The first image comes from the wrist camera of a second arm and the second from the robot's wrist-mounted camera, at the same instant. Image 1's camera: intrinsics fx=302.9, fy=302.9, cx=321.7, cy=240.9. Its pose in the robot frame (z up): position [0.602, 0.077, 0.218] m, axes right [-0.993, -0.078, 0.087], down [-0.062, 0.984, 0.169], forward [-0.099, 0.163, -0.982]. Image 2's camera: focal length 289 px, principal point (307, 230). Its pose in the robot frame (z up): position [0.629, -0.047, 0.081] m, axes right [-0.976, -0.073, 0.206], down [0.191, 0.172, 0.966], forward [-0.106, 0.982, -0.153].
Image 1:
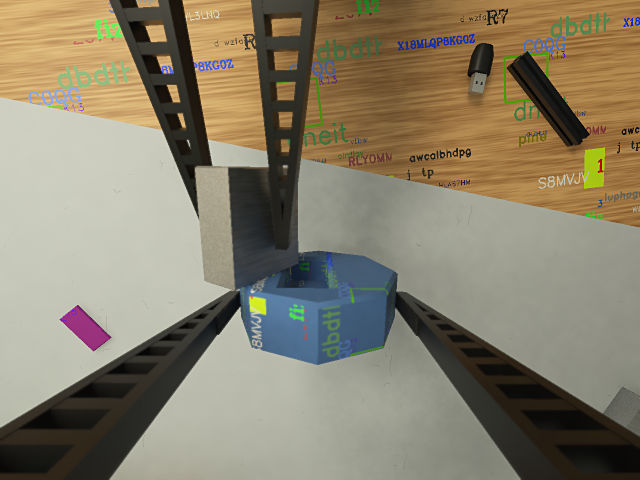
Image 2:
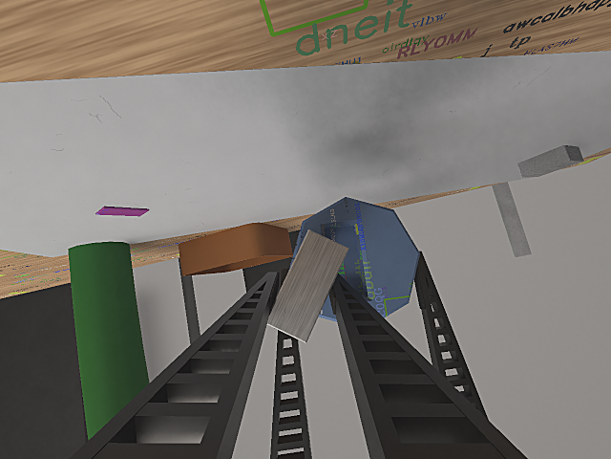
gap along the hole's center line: 0.4 mm

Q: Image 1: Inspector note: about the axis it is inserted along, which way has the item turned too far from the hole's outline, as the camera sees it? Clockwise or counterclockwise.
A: clockwise

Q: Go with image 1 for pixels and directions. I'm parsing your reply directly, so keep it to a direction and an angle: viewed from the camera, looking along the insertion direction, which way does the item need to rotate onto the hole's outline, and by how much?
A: counterclockwise 33°
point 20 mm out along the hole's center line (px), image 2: (352, 262)
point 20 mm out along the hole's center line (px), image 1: (307, 228)

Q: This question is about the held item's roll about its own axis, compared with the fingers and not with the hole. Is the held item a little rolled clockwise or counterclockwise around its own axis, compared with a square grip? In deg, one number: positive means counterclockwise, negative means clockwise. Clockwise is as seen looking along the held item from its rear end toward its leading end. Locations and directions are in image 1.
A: -25
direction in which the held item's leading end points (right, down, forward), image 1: [-0.01, 0.97, 0.23]
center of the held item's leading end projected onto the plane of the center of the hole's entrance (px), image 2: (306, 277)

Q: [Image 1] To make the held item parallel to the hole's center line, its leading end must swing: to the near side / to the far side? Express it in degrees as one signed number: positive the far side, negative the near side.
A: 0
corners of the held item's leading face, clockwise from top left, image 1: (206, 281), (270, 259), (296, 264), (235, 290)
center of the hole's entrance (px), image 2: (346, 261)
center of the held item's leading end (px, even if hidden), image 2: (306, 277)
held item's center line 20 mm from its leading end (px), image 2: (306, 280)

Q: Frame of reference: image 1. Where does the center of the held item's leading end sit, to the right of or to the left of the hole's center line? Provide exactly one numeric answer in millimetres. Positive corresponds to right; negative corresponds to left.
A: -24.1

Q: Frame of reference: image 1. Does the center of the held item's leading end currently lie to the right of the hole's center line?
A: no

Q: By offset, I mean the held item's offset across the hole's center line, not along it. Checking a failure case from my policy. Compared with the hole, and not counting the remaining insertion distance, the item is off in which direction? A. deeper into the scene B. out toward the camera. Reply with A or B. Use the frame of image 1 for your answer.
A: B

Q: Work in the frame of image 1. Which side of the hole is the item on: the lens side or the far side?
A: the lens side
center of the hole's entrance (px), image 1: (307, 269)
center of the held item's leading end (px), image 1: (255, 272)
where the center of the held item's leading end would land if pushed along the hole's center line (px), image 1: (255, 273)
